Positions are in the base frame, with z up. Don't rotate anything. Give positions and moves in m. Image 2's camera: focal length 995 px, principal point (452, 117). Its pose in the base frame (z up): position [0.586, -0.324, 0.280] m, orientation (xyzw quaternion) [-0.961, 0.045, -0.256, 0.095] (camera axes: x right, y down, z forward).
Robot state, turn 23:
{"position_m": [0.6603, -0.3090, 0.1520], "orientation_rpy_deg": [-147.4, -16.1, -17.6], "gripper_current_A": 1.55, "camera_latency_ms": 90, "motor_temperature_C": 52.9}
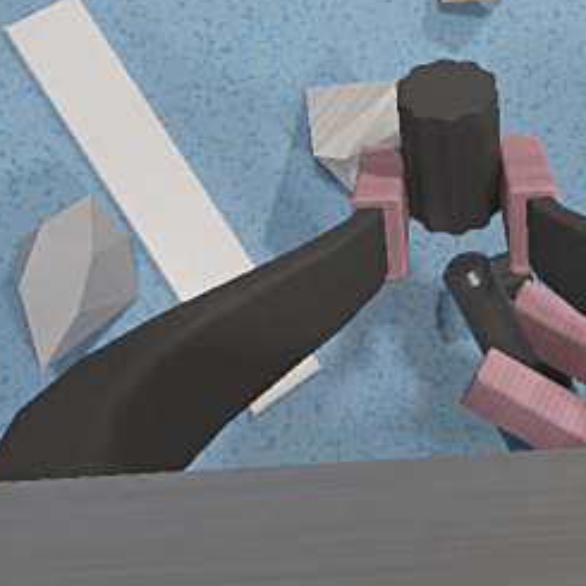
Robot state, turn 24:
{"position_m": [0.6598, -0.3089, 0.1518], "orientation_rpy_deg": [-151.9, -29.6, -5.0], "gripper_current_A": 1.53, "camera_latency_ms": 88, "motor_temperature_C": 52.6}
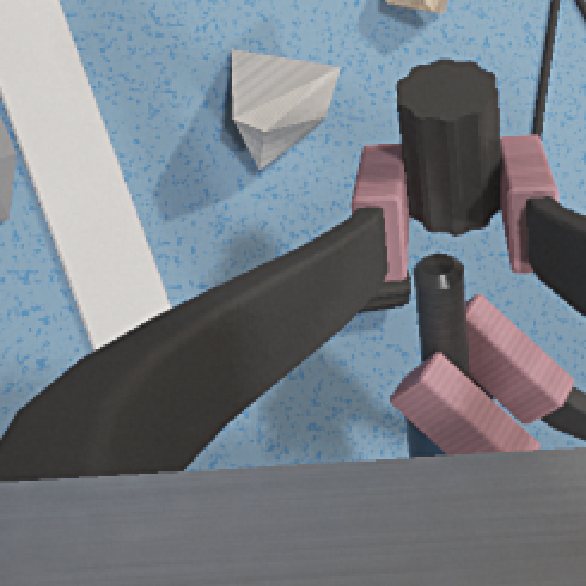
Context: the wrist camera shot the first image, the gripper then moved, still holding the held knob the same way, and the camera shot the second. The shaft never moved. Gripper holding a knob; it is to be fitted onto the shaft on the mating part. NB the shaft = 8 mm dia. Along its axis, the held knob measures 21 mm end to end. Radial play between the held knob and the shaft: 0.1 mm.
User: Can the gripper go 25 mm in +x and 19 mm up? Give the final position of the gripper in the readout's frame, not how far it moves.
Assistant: [0.6848, -0.3089, 0.1708]

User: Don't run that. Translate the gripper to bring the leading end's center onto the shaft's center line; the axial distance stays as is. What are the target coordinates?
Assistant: [0.6571, -0.3087, 0.1502]

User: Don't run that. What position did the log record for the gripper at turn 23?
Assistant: [0.6603, -0.3090, 0.1520]

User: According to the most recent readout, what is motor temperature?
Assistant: 52.6 C
